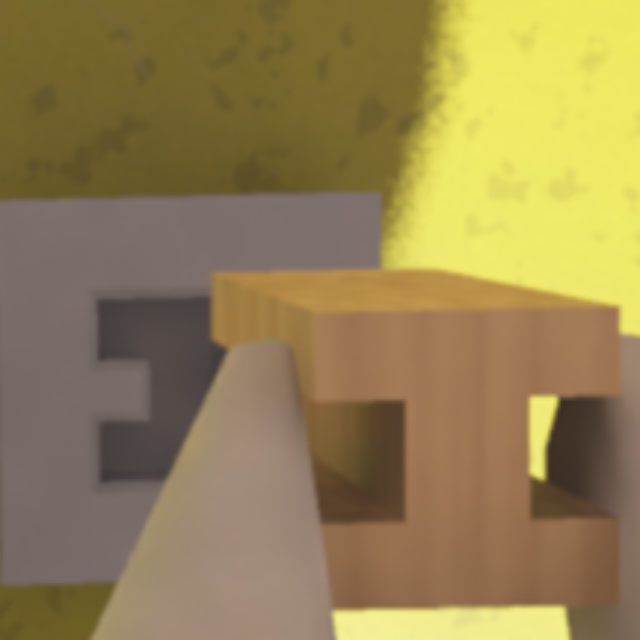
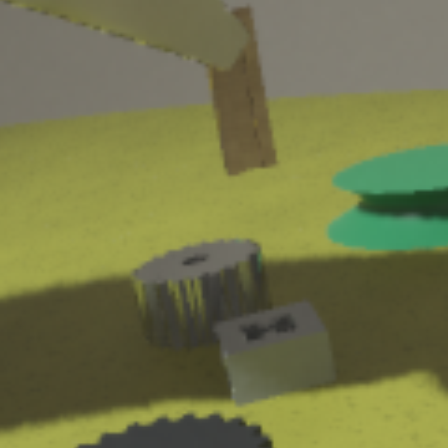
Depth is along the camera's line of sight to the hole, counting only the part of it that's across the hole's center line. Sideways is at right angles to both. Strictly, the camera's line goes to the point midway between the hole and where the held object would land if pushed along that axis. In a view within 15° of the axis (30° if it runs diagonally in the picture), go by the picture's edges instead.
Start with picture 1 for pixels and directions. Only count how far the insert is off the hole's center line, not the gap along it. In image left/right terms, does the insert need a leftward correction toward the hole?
Yes
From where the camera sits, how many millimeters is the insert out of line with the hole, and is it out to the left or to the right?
0.7 mm, to the right
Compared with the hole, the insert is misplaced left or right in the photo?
Right
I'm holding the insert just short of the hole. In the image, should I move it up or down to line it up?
down
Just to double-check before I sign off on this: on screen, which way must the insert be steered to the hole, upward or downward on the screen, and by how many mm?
Downward, 3.2 mm
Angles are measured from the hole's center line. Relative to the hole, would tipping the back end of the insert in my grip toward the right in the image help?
Yes
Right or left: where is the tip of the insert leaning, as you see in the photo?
right
